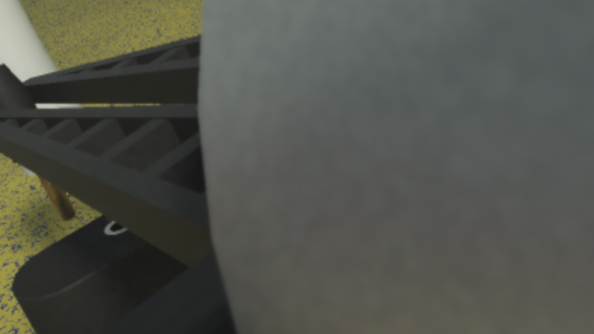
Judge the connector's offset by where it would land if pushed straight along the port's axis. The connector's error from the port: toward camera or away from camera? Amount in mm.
Away from camera, 11.3 mm.
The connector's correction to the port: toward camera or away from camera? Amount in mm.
Toward camera, 11.3 mm.
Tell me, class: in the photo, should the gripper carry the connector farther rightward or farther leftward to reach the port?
It should carry it farther rightward.
